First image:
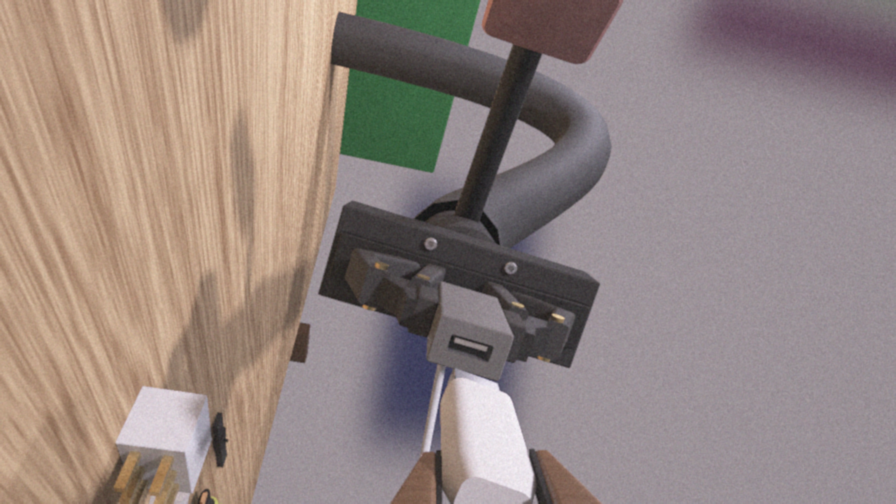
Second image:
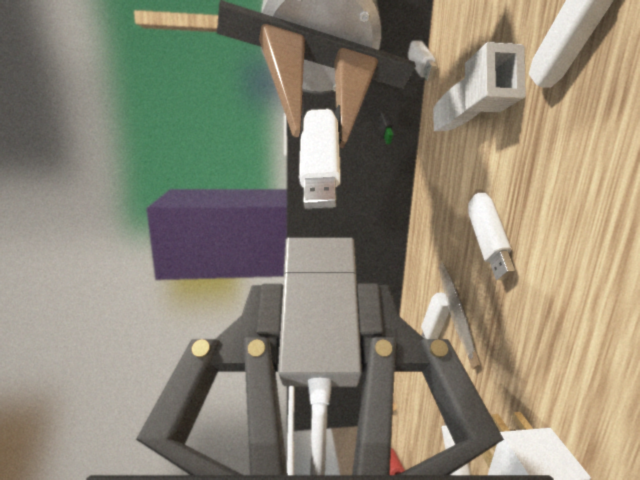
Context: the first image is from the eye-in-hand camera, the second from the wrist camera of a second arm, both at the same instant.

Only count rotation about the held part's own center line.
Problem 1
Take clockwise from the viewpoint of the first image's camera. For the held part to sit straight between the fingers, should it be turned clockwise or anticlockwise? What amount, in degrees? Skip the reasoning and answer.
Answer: Anticlockwise, 22°
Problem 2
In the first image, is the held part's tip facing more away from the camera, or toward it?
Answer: Away
